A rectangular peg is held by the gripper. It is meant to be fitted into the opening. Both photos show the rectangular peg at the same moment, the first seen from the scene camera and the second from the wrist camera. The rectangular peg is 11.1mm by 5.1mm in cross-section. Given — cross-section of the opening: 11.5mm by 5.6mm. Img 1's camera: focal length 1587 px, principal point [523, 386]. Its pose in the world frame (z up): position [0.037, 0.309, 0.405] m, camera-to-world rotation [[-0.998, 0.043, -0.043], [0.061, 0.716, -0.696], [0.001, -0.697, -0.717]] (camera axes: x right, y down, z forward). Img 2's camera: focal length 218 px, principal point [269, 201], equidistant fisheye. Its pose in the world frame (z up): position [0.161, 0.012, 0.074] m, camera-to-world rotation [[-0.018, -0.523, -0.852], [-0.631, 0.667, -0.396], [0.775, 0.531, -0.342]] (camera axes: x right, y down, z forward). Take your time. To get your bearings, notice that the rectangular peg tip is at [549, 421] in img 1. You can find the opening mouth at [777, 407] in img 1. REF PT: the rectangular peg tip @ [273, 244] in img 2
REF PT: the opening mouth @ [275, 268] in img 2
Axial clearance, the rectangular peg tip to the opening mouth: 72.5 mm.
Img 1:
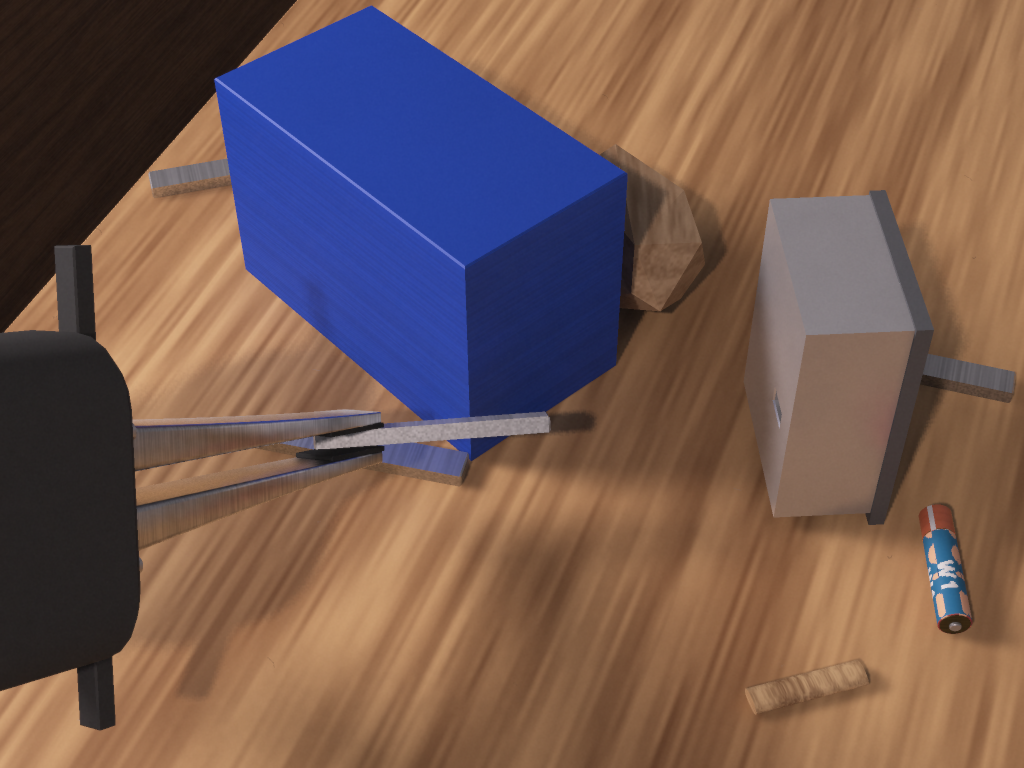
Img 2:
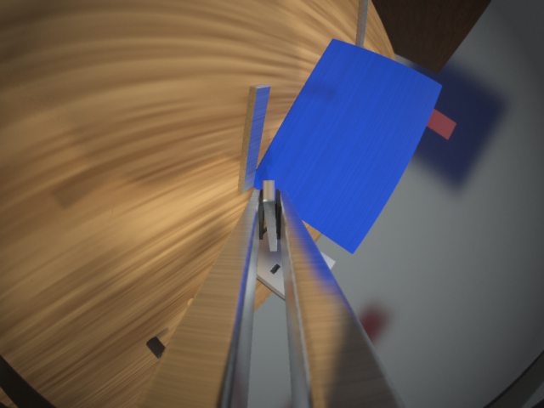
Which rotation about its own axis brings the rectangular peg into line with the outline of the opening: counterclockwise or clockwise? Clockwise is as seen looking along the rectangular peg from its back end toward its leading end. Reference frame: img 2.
Clockwise

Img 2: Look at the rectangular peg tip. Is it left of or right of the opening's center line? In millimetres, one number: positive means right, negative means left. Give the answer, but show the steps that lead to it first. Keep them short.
Leading end at [273, 244], opening at [275, 268]
Gap along the axis ≈ 72.5 mm
Pushed straight in, it lands at [273, 267]
Its miss has a component of 1.5 px left
Scale that way ≈ 0.95 px/mm
Offset = 1.5 / 0.95 = 1.6 mm
=> -1.6

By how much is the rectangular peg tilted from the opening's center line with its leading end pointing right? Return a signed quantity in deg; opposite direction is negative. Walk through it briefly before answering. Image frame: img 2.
Leading end at [273, 244]
50 mm back along its center line: [270, 214]
If it were straight, that would be at [273, 211]
The difference has a component of 2.5 px left
At about 1.86 px/mm, that's 2.5 / 1.86 = 1.3 mm
Its back end leans asin(1.3 / 50) = 1° that way, so its leading end points right
=> 1
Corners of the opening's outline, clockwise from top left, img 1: [775, 388], [781, 414], [779, 426], [773, 400]
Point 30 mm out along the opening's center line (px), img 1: [683, 411]
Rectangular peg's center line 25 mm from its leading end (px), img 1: [470, 427]
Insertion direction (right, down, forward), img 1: [1.00, -0.04, 0.04]
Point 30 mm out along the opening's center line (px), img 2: [275, 260]
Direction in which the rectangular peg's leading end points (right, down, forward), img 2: [0.04, 0.50, 0.86]
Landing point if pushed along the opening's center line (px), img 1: [776, 411]

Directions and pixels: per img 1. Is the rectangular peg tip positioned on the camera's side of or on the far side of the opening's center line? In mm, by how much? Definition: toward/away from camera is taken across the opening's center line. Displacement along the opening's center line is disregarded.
1.1 mm to the far side
